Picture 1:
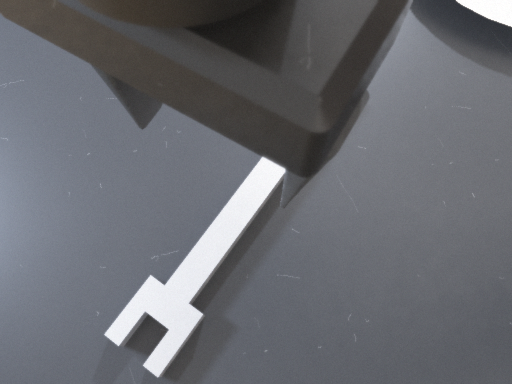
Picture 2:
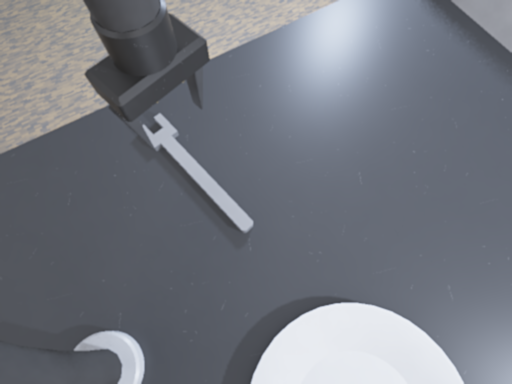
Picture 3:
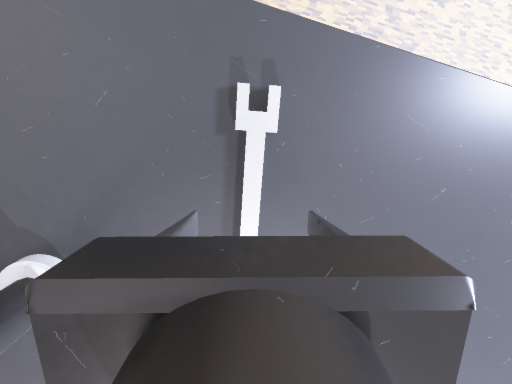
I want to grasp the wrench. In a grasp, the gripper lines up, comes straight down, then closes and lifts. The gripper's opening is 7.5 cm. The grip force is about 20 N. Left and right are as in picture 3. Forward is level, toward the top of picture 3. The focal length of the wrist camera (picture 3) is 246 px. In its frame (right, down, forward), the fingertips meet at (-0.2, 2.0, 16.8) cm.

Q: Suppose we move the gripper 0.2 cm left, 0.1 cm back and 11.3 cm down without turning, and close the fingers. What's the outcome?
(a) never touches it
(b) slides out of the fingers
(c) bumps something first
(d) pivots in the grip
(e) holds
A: e

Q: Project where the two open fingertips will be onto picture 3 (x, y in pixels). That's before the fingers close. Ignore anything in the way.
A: (217, 188) and (284, 188)
